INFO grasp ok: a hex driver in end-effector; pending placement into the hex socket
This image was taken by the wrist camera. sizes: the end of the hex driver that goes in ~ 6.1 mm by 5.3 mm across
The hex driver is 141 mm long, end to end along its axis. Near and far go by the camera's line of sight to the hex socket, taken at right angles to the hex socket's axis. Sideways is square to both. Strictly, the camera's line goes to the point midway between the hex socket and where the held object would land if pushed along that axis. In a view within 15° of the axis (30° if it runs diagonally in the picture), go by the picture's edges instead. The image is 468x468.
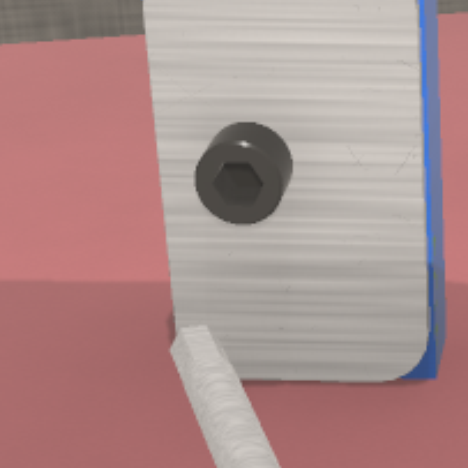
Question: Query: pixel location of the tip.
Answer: (194, 345)
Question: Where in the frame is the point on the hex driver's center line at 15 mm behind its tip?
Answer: (217, 397)
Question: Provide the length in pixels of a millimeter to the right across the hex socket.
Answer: 7.9
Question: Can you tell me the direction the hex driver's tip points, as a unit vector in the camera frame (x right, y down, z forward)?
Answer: [-0.36, -0.44, 0.82]
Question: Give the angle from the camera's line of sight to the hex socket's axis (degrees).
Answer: 23
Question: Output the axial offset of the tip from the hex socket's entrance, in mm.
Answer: 27.8
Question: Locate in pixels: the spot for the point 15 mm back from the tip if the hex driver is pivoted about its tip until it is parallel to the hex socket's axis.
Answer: (166, 400)
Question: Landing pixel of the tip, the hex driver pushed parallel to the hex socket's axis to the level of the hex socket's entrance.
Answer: (239, 257)
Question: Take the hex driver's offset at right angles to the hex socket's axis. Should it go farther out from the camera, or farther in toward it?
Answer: Farther in toward the camera, 9.3 mm.
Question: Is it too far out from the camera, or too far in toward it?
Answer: Too far out from the camera, 9.3 mm.
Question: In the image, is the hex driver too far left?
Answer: No
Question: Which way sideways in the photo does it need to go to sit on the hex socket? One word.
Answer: left
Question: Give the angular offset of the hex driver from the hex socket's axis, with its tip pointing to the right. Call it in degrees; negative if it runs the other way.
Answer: -19
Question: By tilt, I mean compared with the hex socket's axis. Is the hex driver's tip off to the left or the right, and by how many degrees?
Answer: The left, 19°
